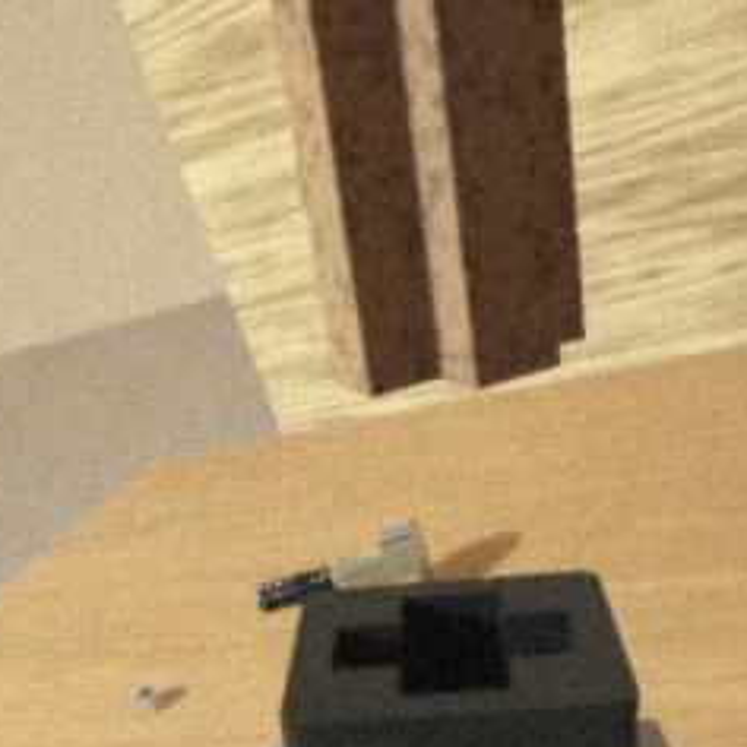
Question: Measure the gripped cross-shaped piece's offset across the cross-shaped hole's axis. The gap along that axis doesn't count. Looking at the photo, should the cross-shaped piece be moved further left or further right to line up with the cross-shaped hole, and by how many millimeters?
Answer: Further left, 2.0 mm

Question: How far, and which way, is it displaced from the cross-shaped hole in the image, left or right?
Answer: 2.0 mm right

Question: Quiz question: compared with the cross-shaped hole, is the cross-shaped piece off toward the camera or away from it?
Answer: Away from it

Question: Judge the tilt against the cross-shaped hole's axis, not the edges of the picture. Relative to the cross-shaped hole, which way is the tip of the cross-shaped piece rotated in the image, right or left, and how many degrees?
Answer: Right, 3.9 degrees
